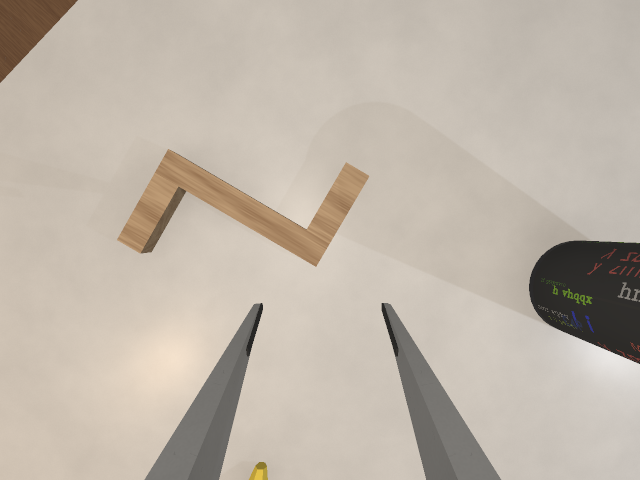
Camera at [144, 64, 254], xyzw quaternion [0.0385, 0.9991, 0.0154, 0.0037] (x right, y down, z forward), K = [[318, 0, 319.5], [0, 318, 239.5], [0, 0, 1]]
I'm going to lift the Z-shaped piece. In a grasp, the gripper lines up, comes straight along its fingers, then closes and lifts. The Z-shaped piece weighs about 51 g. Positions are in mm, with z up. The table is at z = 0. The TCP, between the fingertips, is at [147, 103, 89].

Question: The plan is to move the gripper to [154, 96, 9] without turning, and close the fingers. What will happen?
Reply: The fingers miss it, and close on air.

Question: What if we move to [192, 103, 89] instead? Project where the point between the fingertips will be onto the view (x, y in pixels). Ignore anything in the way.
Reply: [236, 312]

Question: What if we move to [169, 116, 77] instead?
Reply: [286, 325]

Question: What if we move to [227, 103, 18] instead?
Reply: [216, 291]

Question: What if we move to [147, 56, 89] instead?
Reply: [315, 216]
